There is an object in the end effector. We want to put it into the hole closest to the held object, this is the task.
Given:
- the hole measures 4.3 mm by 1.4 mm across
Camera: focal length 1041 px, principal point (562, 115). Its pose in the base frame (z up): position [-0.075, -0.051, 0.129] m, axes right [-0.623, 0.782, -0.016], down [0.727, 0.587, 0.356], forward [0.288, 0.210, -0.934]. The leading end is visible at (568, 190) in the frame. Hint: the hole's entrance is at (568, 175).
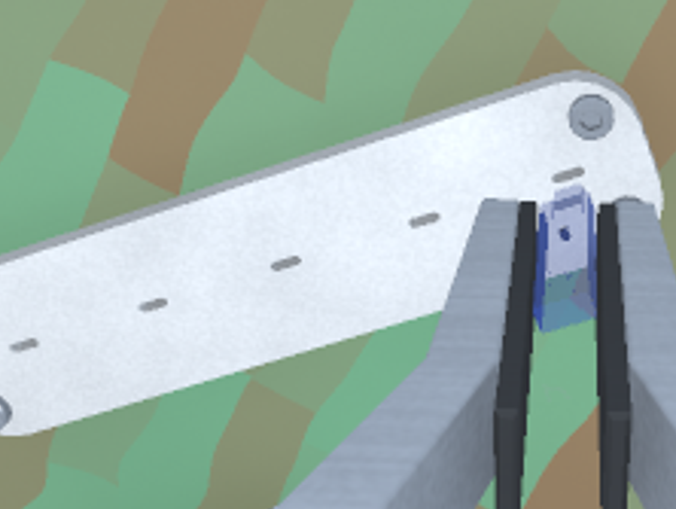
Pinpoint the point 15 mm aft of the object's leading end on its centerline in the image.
(566, 246)
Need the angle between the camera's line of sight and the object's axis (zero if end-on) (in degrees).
25.1
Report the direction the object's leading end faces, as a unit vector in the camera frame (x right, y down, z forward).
[0.02, -0.36, 0.93]
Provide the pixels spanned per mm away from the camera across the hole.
7.0
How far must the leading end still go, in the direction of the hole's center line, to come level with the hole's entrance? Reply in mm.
4.5 mm
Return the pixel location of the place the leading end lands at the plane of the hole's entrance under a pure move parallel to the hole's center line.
(568, 175)
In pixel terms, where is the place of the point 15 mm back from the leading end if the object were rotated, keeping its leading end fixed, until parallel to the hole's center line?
(567, 246)
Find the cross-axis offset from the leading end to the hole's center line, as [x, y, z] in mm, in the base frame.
[0.0, -0.1, 0.0]
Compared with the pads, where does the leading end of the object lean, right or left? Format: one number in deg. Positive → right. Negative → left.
0.2
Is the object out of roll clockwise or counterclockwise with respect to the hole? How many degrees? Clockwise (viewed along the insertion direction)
0.0°
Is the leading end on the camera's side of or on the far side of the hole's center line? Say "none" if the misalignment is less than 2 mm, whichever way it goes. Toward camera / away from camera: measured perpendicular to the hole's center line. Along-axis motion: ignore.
none
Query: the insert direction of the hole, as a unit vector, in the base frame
[0.00, 0.00, -1.00]
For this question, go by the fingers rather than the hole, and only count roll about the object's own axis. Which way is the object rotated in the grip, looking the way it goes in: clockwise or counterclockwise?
counterclockwise
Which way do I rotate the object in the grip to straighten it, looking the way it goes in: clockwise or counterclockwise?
clockwise
